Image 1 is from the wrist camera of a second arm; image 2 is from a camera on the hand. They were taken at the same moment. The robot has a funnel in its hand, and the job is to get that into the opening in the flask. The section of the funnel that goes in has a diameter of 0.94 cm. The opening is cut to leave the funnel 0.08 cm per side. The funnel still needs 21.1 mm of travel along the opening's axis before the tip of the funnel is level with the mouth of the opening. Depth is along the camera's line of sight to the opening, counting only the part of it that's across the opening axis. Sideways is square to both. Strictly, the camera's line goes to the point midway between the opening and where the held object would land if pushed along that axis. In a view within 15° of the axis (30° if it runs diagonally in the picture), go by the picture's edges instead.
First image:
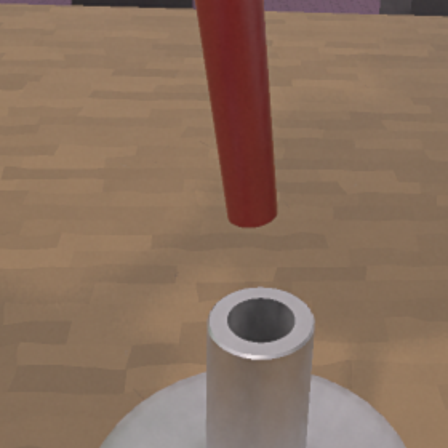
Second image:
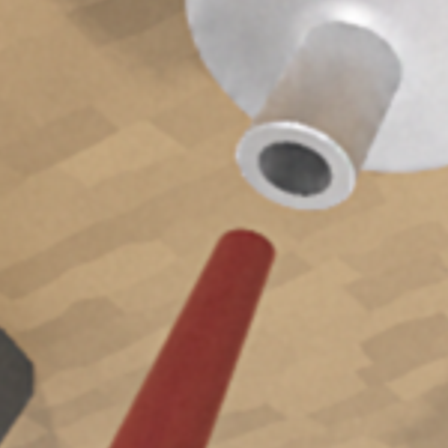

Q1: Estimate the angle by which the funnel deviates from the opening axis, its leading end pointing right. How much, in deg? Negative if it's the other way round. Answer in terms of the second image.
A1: -3

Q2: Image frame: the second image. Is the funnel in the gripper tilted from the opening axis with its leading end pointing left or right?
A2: left

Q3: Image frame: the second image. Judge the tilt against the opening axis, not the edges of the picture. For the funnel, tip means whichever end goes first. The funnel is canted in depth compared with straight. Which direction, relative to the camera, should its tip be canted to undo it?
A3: Toward the camera

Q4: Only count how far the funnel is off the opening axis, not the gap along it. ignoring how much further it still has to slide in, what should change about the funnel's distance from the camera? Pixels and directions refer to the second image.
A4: make it farther

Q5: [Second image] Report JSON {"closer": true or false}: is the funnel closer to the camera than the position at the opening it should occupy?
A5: {"closer": true}
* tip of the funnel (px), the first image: (252, 213)
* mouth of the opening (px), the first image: (261, 319)
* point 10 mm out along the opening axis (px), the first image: (263, 268)
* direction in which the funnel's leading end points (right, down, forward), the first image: [0.06, 0.91, 0.41]
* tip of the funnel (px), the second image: (246, 250)
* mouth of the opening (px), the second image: (295, 169)
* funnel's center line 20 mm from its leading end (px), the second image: (200, 354)
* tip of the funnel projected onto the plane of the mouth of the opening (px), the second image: (297, 156)
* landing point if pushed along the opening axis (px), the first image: (248, 327)
